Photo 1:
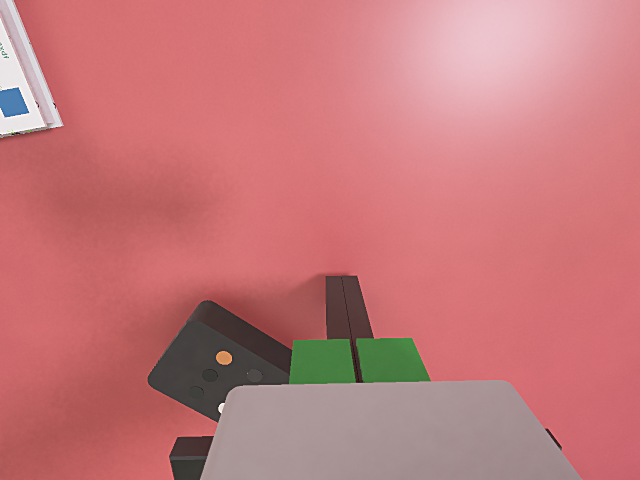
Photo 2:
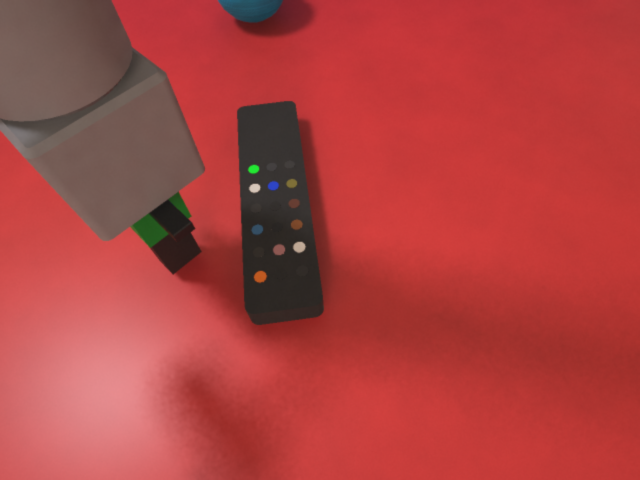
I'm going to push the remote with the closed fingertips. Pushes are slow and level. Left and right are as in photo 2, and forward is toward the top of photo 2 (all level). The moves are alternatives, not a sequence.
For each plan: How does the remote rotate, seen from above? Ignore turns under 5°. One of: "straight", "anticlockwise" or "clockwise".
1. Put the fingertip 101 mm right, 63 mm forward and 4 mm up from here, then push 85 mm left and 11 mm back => anticlockwise
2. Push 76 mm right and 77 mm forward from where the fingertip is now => clockwise
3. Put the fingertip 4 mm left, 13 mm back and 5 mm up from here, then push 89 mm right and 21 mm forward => anticlockwise
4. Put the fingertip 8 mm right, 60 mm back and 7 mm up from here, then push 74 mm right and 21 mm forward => anticlockwise
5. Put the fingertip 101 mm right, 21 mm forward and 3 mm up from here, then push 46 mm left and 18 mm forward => clockwise
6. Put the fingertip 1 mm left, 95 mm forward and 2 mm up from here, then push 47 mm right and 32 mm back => clockwise
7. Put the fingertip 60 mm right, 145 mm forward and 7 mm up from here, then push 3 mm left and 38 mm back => straight
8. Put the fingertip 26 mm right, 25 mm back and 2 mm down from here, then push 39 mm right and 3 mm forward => anticlockwise
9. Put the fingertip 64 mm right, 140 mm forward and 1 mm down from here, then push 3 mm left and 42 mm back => straight
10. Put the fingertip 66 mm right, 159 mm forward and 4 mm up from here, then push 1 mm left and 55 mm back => straight
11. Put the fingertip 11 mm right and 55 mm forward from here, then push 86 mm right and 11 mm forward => clockwise
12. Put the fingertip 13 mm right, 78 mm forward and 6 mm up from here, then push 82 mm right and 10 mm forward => clockwise
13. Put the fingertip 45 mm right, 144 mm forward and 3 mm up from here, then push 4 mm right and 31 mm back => straight
